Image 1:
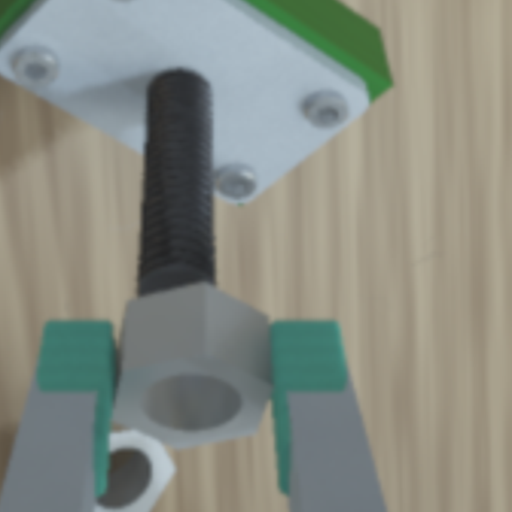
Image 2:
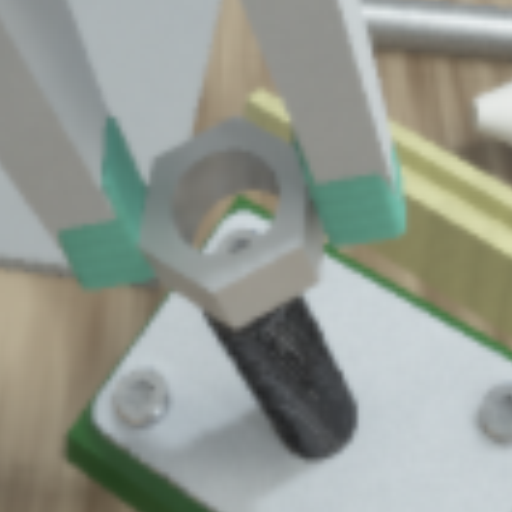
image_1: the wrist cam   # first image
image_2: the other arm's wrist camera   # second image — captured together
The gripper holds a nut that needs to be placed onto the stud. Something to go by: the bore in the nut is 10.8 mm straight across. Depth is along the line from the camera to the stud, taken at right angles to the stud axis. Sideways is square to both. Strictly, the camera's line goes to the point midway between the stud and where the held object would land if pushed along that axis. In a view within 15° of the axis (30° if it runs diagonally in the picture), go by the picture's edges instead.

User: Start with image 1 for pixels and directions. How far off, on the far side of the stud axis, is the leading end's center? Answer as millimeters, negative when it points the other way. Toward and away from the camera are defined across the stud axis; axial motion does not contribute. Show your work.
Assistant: Image 1: leading end at (191, 330), stud at (176, 294)
Image 2: leading end at (246, 240), stud at (244, 288)
Let g be the gap along the axis, d the offset away from image 1's camera, and s the offset to the right in image 1
s ≈ 1.8 mm
In image 1 it looks 3.8 mm out along the axis: 0.82 g + 0.58 d = 3.8
In image 2 it looks 3.8 mm out along the axis: 0.48 g - 0.8 d - 0.37 s = 3.8
Solving: g = 6.0 mm, d = -2.0 mm
So: -2.0

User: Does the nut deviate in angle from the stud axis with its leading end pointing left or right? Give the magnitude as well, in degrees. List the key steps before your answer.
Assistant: Leading end at (191, 330)
10 mm back along its center line: (191, 417)
If it were straight, that would be at (191, 417)
The difference has a component of 0.0 px right
At about 9.54 px/mm, that's 0.0 / 9.54 = 0.0 mm
Its back end leans asin(0.0 / 10) = 0° that way
So: 0 degrees

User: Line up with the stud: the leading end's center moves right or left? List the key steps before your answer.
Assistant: Leading end at (191, 330), stud at (176, 294)
Gap along the axis ≈ 6.0 mm
Pushed straight on, it lands at (191, 284)
Its miss has a component of 14.8 px right
Scale that way ≈ 8.39 px/mm
Offset = 14.8 / 8.39 = 1.8 mm
So: left
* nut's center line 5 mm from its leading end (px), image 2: (234, 217)
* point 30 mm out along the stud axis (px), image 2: (162, 141)
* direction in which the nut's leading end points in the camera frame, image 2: [0.22, 0.64, 0.74]
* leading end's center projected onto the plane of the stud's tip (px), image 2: (260, 267)

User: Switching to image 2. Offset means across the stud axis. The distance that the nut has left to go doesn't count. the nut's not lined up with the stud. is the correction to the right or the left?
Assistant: to the left

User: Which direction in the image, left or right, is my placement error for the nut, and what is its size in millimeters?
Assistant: Right, 2.4 mm
